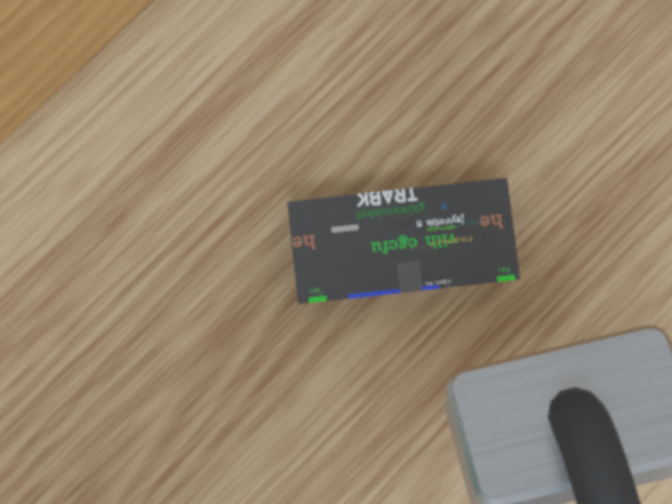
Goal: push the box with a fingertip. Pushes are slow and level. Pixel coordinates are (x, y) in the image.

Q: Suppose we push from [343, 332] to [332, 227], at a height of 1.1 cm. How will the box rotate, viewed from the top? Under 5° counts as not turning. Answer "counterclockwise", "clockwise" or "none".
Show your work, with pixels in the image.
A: In the image, it goes mostly up.
The center of mass is at [401, 242].
The push's line passes left of the center of mass.
Pushing up, left of the center of mass, turns it clockwise.
Answer: clockwise
